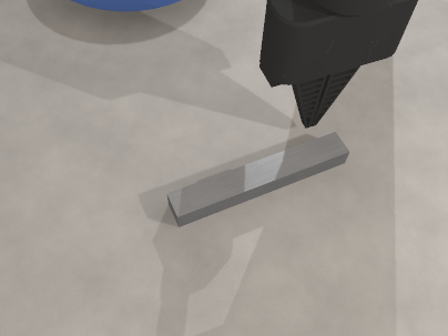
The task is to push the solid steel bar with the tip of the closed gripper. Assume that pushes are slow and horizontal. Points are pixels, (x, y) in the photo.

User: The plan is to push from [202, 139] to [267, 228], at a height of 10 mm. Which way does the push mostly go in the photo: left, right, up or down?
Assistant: down

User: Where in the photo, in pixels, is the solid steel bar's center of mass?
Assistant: [260, 177]

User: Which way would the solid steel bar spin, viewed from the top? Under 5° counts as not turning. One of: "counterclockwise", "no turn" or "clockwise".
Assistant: counterclockwise
